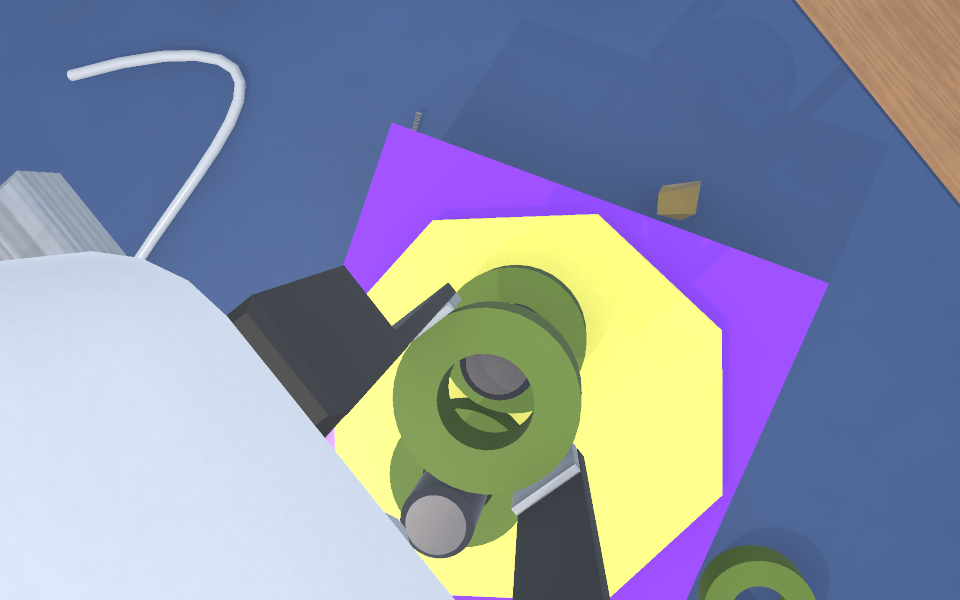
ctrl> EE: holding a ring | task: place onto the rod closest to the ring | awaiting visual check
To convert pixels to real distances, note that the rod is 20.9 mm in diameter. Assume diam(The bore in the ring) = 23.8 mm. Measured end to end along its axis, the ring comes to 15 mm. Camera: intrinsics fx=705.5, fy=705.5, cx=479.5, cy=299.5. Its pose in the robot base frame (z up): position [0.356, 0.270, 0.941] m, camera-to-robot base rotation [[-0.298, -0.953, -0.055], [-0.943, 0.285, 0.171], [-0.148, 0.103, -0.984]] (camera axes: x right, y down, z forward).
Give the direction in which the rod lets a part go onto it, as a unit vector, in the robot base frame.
[0.00, 0.00, -1.00]
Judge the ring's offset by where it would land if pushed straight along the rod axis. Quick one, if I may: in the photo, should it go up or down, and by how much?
Up, 7 mm
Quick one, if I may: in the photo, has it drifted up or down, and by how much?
Down, 7 mm
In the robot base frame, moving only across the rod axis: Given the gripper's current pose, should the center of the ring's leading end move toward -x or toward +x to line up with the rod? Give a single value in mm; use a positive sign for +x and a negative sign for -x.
6
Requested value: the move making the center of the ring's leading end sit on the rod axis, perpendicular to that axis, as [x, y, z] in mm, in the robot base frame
[6.0, -3.1, 0.0]
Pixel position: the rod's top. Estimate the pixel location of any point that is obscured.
(497, 363)
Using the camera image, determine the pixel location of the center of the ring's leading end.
(493, 388)
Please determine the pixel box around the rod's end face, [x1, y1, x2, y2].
[465, 331, 529, 394]
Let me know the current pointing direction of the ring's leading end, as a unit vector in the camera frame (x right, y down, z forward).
[0.15, -0.10, 0.98]
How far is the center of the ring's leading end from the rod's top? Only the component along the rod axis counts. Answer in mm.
Unclear from nearly end-on: probably 0 to 14 mm. A side view would settle it.
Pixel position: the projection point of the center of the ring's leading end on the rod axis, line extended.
(497, 363)
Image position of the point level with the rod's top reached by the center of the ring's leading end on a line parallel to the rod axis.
(493, 388)
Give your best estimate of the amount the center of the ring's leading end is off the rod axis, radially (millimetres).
7 mm
